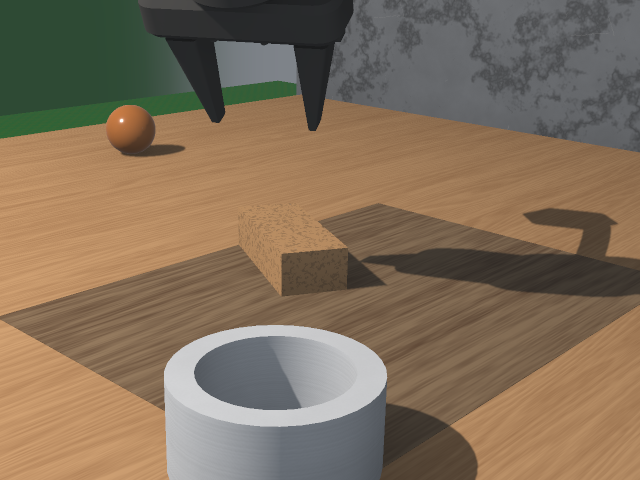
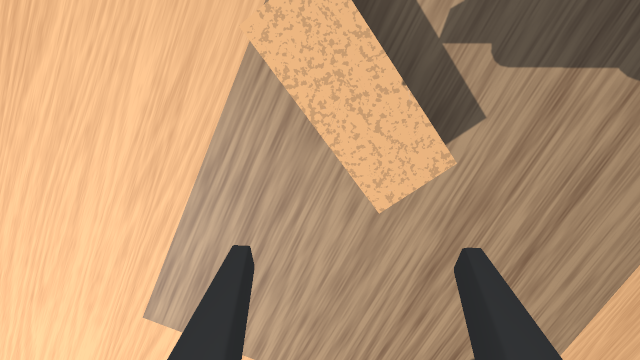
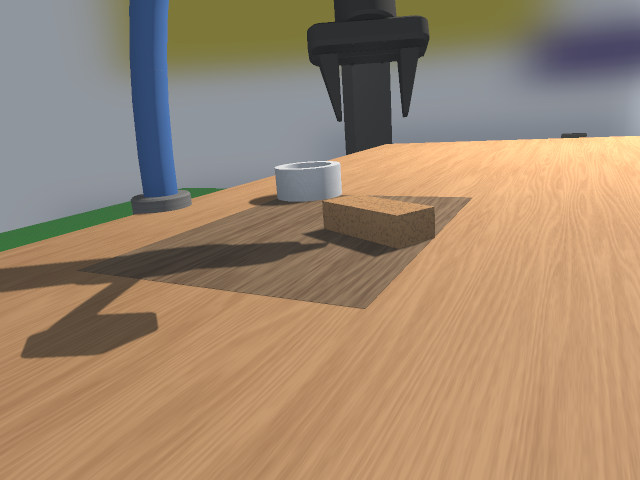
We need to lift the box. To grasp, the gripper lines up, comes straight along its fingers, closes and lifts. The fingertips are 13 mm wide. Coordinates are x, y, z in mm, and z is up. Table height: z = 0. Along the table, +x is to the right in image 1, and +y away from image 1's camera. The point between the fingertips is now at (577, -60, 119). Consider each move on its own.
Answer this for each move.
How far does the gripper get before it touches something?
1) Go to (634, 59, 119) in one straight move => All the way
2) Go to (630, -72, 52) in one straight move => All the way
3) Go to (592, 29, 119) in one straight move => All the way
